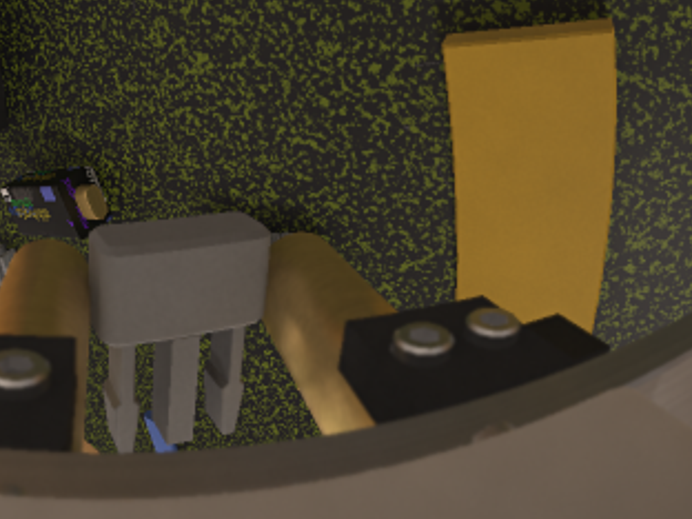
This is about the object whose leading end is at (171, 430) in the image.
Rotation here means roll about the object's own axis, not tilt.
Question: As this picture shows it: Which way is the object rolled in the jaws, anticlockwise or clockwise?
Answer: Anticlockwise

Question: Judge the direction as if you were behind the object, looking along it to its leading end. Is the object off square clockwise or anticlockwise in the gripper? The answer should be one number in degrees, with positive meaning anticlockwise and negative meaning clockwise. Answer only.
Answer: +14

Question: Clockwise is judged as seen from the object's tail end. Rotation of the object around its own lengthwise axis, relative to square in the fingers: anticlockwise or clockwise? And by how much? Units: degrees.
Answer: Anticlockwise, 14 degrees
